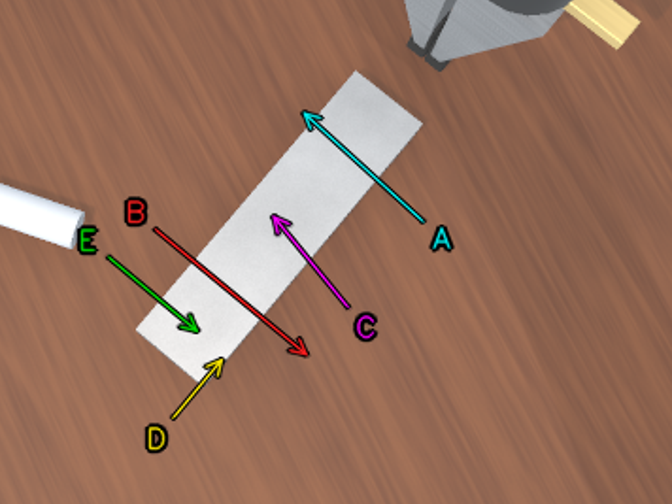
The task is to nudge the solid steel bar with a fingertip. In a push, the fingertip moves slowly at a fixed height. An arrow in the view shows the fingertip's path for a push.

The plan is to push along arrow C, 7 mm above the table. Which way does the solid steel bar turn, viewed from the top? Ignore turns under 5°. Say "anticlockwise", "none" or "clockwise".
none
